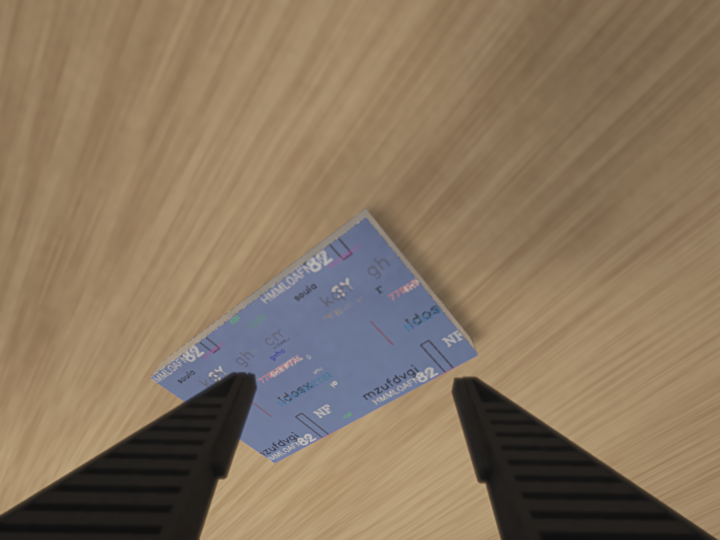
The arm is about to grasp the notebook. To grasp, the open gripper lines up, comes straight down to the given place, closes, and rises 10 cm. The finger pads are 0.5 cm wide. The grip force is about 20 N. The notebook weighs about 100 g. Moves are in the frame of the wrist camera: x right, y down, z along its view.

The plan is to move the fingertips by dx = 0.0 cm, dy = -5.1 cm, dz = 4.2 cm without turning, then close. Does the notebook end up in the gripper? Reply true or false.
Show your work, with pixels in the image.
Open fingertips: (289, 211) and (422, 214)
Their height above the table: 0.7 cm
Way in: clear.
The fingers overlap it by 0.4 cm from their tips.
They meet a corner or a slope.
That's too steep for friction to hold.
Answer: false
